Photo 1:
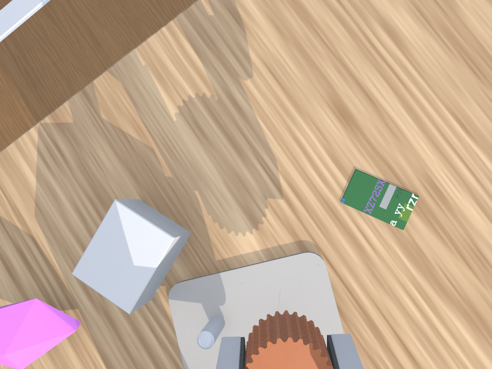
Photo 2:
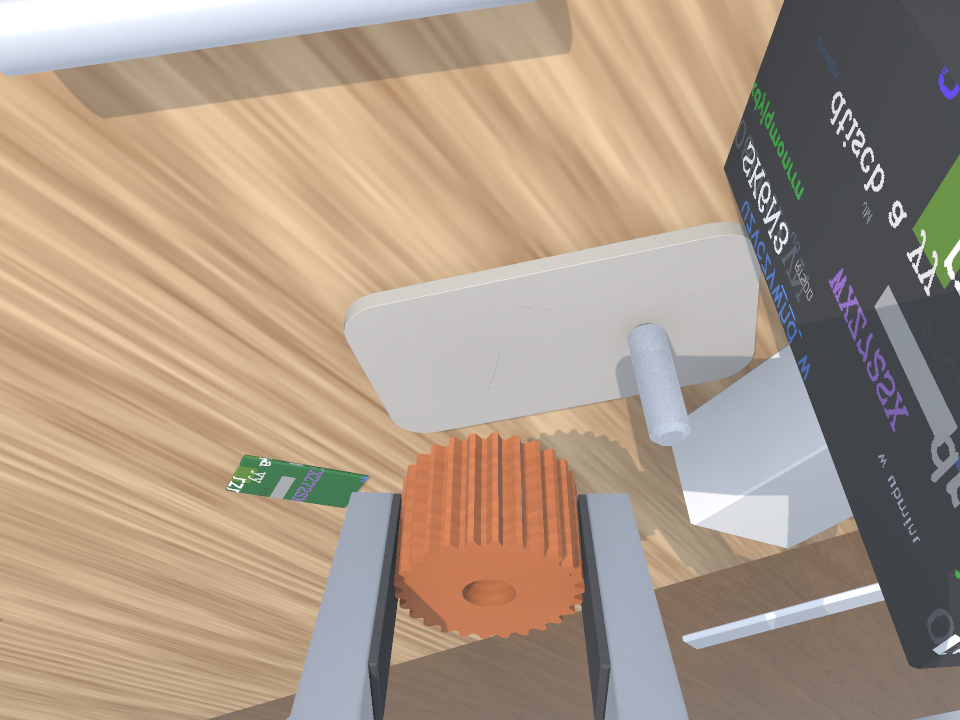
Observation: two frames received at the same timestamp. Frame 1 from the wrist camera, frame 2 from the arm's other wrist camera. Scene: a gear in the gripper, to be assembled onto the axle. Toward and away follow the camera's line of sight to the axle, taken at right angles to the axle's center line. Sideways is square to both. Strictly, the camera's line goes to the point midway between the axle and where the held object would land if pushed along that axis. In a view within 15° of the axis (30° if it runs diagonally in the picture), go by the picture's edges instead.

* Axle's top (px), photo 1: [204, 341]
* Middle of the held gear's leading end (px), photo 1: [285, 348]
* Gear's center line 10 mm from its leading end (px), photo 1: [287, 361]
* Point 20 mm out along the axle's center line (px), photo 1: [192, 359]
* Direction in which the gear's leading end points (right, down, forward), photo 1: [0.05, -0.09, 0.99]
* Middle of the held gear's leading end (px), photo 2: [489, 488]
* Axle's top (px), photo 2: [671, 438]
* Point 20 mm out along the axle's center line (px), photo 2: [693, 528]
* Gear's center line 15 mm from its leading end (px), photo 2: [489, 553]
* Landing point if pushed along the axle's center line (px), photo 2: [486, 452]
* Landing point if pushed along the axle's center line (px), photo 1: [286, 341]
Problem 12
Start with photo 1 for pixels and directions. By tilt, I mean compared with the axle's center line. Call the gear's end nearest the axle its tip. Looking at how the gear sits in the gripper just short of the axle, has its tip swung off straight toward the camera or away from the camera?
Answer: Its tip has swung 5° toward the camera.
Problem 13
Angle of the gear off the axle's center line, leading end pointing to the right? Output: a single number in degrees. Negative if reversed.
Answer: -8
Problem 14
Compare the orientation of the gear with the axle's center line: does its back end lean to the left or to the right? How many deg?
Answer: 8° right
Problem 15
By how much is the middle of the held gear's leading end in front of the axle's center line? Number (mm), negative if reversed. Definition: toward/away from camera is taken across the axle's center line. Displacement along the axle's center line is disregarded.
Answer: +16
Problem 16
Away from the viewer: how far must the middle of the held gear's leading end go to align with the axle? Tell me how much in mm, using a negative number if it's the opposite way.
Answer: +16
